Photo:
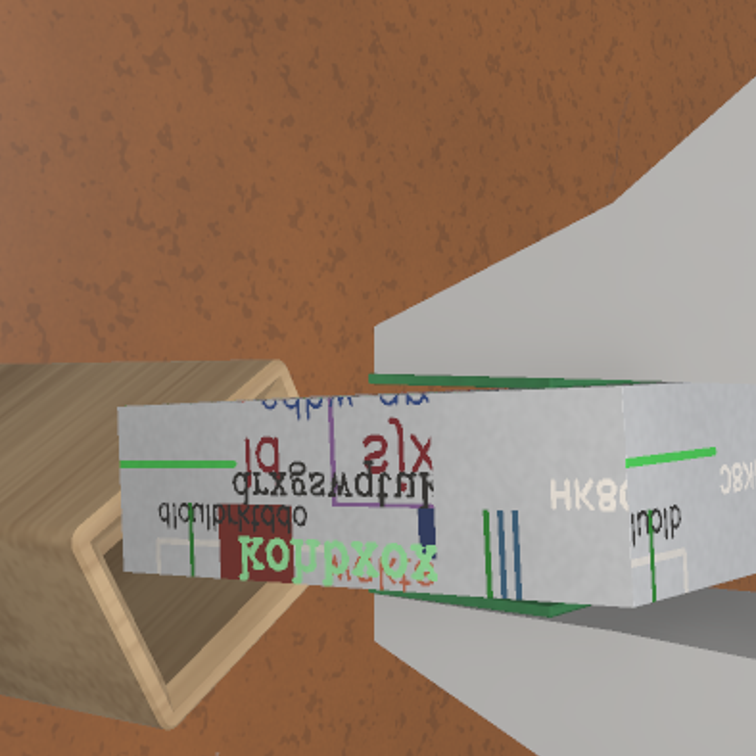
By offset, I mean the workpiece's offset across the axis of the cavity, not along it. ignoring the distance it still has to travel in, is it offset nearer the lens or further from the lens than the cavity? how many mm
nearer the lens, 3.8 mm
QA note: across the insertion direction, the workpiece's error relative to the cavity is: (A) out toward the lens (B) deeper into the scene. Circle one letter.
A
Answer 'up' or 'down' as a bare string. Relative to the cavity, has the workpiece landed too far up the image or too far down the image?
up
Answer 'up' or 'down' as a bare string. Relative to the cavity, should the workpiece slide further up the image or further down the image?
down
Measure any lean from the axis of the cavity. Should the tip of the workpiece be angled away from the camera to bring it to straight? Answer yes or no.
no
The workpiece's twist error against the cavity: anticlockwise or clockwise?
The twist error is clockwise.
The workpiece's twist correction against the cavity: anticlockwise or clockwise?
The twist correction is anticlockwise.
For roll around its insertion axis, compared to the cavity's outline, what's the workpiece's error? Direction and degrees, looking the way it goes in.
Clockwise 30°
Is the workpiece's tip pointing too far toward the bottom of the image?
Yes
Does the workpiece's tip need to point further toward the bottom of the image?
No
